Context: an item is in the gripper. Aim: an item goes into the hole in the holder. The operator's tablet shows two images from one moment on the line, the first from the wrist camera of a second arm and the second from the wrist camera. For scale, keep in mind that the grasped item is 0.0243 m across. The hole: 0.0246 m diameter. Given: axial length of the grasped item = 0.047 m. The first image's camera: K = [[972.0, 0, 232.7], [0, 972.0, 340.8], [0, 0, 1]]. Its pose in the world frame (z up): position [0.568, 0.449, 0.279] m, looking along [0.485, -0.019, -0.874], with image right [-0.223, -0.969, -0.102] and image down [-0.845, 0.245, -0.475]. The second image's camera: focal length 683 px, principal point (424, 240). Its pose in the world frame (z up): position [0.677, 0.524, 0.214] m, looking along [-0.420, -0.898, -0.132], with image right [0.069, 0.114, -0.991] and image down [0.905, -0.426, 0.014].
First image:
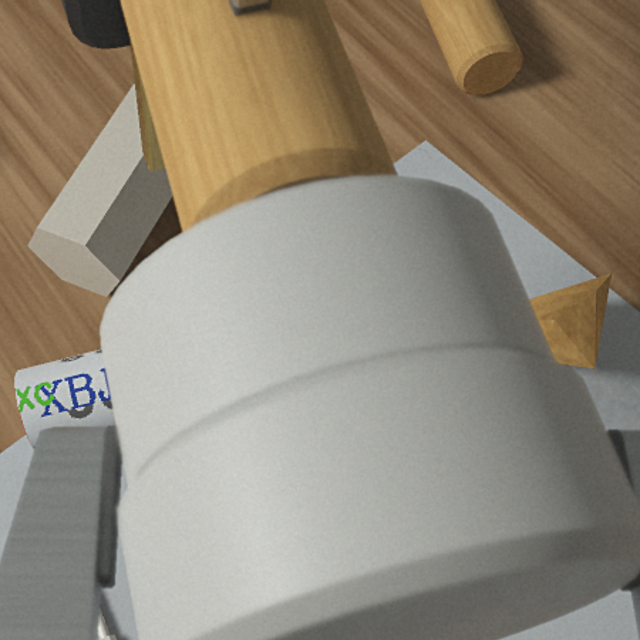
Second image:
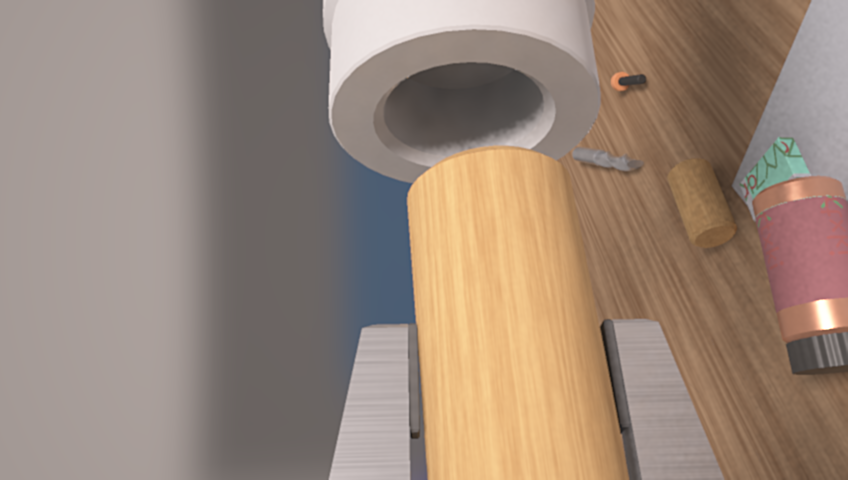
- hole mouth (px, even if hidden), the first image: (300, 301)
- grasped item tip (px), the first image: (300, 238)
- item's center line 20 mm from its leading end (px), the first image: (254, 106)
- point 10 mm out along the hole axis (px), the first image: (276, 221)
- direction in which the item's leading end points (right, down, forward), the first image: [0.24, 0.84, -0.49]
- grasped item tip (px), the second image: (487, 183)
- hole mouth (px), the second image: (463, 121)
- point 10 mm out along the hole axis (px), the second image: (467, 178)
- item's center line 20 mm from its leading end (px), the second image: (503, 308)
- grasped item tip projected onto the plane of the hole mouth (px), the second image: (483, 131)
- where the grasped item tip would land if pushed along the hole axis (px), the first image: (323, 312)
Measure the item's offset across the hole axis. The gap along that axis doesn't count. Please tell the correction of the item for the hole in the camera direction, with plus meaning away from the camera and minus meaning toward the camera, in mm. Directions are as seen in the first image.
-3.7 mm
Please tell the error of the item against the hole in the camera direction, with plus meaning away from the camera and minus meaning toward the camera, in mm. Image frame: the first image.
+3.7 mm
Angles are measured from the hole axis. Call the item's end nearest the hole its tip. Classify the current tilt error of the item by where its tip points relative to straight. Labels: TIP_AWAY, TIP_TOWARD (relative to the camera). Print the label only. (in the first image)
TIP_TOWARD
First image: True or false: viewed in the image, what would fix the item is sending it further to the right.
False
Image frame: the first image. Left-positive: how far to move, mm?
1.9 mm
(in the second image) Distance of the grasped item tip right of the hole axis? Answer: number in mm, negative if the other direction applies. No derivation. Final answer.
2.9
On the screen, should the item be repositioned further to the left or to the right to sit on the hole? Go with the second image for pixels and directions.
It should be repositioned further to the left.
